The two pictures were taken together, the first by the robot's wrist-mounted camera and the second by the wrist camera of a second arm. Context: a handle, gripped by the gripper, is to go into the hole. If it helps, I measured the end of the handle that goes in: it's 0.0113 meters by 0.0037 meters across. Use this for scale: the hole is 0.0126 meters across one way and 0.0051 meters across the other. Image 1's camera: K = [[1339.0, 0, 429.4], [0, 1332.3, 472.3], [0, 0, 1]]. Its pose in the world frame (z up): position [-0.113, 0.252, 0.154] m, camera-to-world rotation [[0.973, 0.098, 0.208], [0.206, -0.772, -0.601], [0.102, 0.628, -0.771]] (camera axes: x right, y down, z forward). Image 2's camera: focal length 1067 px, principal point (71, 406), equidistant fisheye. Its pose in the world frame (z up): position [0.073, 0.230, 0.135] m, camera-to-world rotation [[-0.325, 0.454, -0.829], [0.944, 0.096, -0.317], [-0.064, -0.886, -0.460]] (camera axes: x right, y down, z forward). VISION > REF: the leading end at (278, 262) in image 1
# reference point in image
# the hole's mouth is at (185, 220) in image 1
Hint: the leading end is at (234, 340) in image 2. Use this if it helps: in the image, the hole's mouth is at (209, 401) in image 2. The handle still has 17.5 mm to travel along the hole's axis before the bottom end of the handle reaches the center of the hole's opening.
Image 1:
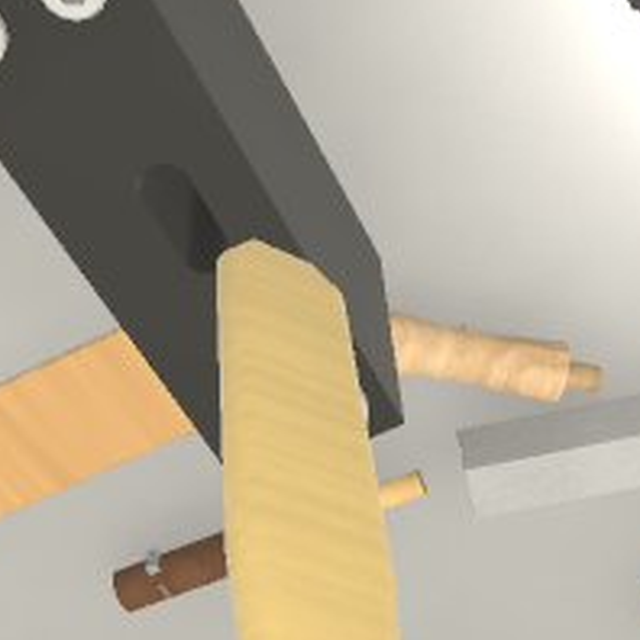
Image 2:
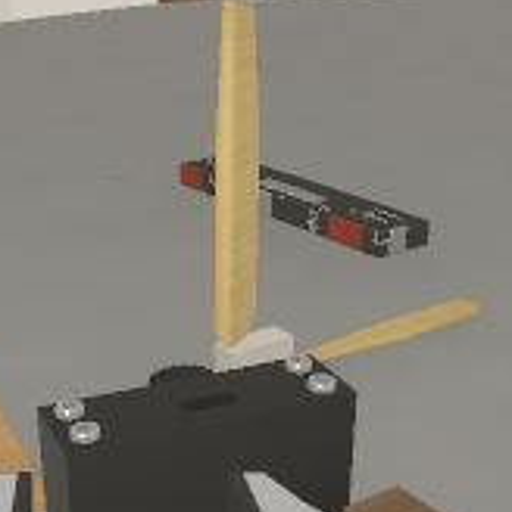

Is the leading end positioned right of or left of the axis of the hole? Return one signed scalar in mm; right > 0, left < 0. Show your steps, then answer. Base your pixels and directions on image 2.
Leading end at (234, 340), hole at (209, 401)
Gap along the axis ≈ 17.5 mm
Pushed straight in, it lands at (234, 423)
Its miss has a component of 24.8 px right
Scale that way ≈ 5.09 px/mm
Offset = 24.8 / 5.09 = 4.9 mm
So: +4.9
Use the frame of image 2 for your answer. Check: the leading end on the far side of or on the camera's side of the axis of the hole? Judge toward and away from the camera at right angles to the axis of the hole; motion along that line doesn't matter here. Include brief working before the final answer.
Image 2: leading end at (234, 340), hole at (209, 401)
Image 1: leading end at (278, 262), hole at (185, 220)
Let g be the gap along the axis, d the offset away from image 2's camera, and s the offset to the right in image 2
s ≈ 4.9 mm
In image 2 it looks 11.3 mm out along the axis: 0.89 g + 0.46 d - 0.01 s = 11.3
In image 1 it looks 7.9 mm across the axis (right is positive): -0.98 d - 0.18 s = 7.9
Solving: g = 17.4 mm, d = -9.0 mm
So: Camera's side
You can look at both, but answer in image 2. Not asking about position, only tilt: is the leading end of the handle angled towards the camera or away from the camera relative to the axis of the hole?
Away
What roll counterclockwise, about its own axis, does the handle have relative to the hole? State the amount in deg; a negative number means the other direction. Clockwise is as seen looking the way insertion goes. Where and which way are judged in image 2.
+35
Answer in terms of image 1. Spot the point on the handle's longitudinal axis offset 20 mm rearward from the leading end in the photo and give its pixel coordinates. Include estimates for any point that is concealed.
(292, 394)
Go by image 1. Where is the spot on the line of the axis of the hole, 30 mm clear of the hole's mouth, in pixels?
(171, 402)
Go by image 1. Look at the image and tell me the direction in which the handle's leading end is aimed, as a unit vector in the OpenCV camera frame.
[-0.14, -0.61, 0.78]
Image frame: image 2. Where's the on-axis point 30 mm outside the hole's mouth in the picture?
(207, 261)
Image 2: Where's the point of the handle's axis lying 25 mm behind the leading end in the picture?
(237, 213)
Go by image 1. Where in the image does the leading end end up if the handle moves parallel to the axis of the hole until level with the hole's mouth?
(275, 169)
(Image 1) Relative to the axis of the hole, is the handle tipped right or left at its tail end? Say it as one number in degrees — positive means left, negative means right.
-2
